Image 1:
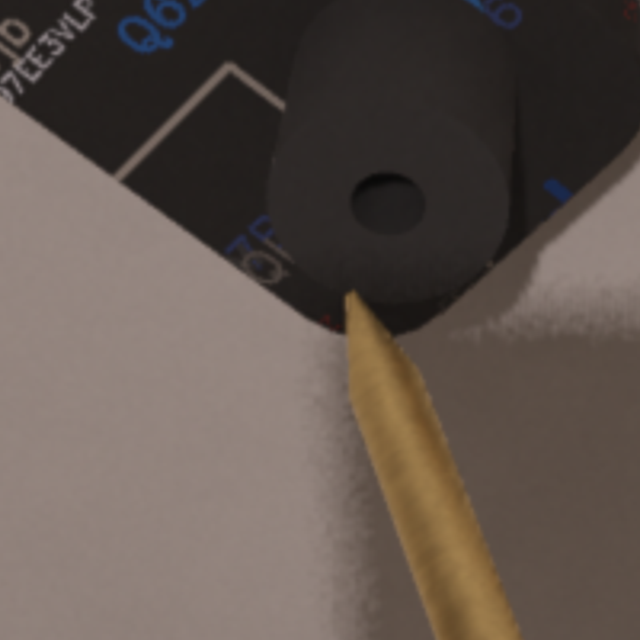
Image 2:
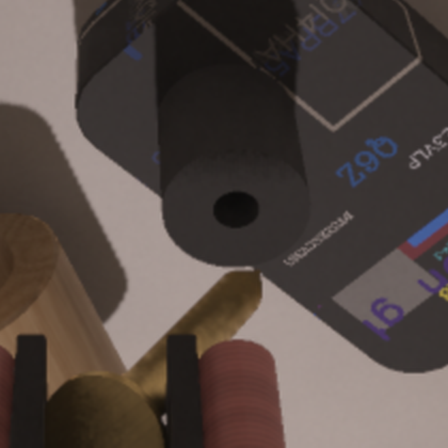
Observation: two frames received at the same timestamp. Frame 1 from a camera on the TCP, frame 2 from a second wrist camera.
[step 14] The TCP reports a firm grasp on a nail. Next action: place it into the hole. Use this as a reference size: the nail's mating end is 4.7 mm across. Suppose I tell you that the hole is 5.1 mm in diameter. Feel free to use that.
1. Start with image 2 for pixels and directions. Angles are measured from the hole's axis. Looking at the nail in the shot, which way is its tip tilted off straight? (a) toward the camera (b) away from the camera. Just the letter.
b

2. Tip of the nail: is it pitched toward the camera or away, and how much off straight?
Away, 26°

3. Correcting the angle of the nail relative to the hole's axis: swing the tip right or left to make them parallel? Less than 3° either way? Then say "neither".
Left

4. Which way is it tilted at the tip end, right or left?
right

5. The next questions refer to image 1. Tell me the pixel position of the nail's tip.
[351, 295]

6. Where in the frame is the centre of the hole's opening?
[388, 204]

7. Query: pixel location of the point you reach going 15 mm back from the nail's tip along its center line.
[426, 497]

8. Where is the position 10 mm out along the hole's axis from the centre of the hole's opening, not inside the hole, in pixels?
[376, 291]

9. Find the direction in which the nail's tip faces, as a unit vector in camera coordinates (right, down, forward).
[-0.36, -0.74, 0.57]

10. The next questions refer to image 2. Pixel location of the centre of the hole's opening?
[236, 209]

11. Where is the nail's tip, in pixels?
[258, 272]

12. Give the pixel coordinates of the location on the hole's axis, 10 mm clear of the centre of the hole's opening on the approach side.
[243, 271]

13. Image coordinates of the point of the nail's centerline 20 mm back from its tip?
[199, 335]

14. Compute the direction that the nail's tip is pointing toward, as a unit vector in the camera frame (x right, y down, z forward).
[0.36, -0.06, 0.93]

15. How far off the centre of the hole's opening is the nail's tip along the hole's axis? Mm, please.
10 mm

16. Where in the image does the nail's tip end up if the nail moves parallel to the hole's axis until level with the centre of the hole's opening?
[250, 209]

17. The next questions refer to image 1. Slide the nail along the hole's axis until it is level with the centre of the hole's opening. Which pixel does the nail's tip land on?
[364, 204]

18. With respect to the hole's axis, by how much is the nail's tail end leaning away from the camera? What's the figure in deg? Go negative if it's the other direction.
+20

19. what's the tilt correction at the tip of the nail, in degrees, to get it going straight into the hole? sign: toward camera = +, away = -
-20°
